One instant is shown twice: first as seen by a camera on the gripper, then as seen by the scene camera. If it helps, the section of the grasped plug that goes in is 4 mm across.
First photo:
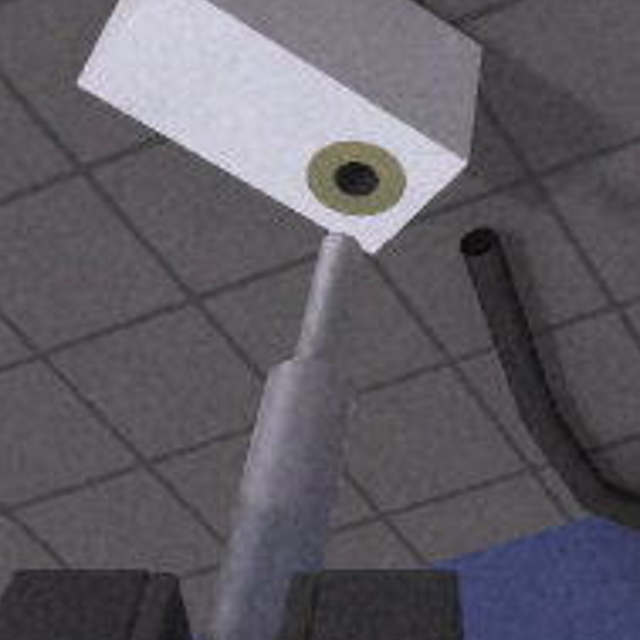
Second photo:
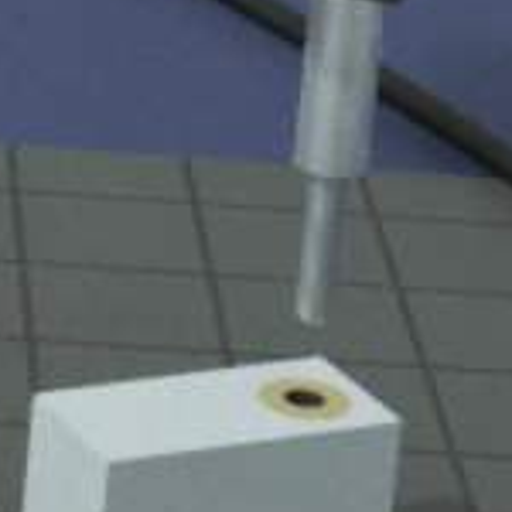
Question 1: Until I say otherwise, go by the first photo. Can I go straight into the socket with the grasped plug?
Yes. It's lined up and straight, so push it straight in.
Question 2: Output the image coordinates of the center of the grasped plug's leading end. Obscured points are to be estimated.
x=342, y=243
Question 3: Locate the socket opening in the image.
x=356, y=179
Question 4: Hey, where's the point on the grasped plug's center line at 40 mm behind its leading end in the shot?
x=260, y=623
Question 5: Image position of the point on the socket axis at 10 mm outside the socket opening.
x=341, y=246
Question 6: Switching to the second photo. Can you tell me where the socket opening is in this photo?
x=304, y=399
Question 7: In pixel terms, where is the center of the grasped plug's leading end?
x=313, y=318
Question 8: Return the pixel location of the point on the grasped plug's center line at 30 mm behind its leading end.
x=341, y=59
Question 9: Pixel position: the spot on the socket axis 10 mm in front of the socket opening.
x=313, y=314
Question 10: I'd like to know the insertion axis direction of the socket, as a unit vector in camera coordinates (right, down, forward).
[-0.07, 0.97, 0.25]
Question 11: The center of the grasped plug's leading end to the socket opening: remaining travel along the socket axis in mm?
10 mm
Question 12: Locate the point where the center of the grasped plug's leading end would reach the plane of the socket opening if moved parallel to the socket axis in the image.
x=304, y=399
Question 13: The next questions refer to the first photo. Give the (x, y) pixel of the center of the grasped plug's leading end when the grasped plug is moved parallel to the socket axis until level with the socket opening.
x=356, y=179
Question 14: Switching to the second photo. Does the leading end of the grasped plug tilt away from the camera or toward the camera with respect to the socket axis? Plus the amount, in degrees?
0.0°
